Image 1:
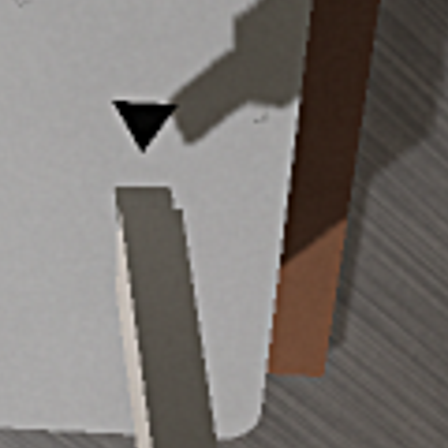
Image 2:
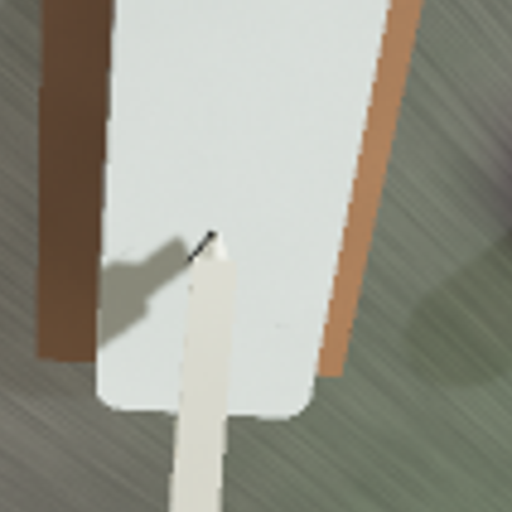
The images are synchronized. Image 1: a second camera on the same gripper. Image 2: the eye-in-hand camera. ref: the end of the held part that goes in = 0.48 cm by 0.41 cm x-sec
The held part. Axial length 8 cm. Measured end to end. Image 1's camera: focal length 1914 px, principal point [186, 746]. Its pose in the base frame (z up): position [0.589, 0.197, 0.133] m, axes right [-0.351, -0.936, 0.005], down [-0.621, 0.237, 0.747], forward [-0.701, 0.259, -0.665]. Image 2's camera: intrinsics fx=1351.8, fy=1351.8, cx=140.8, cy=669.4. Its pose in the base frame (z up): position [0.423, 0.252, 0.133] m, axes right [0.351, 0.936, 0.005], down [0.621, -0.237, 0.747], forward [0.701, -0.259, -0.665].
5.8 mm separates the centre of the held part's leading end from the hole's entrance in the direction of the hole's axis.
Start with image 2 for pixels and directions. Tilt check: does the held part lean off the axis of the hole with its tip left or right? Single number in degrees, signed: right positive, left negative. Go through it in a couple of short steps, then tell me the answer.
Tip at [214, 249]
30 mm back along its center line: [201, 412]
If it were straight, that would be at [226, 407]
The difference has a component of 25.7 px left
At about 9.8 px/mm, that's 25.7 / 9.8 = 2.6 mm
Its tail end leans asin(2.6 / 30) = 5° that way, so its tip points right
So: 5
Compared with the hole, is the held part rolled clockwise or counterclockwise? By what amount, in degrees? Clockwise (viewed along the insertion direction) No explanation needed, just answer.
0 degrees
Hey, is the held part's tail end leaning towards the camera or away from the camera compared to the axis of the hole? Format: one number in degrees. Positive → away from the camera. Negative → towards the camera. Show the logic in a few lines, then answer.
If it were straight, the held part would be seen about 31° from end-on
It's seen about 32° from end-on
Its tail end leans 32 - 31 = 1° away from the camera, so its tip points towards the camera
So: 1
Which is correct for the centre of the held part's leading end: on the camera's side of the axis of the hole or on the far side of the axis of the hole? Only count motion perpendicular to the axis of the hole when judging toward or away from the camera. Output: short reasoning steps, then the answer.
Image 2: tip at [214, 249], hole at [209, 251]
Image 1: tip at [141, 198], hole at [144, 120]
Let g be the gap along the axis, d the offset away from image 2's camera, and s the offset to the right in image 2
s ≈ 0.7 mm
In image 2 it looks -0.2 mm out along the axis: 0.52 g + 0.85 d = -0.2
In image 1 it looks 6.3 mm out along the axis: 0.5 g - 0.86 d + 0.12 s = 6.3
Solving: g = 5.9 mm, d = -3.8 mm
So: camera's side
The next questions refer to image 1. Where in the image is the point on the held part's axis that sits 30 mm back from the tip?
[171, 415]
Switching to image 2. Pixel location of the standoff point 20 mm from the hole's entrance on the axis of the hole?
[216, 348]
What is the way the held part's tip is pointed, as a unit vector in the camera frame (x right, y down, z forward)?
[0.08, -0.76, 0.65]
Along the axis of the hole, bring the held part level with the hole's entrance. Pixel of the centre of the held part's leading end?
[212, 222]
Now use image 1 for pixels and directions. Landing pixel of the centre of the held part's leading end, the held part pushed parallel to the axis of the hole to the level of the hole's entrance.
[142, 160]
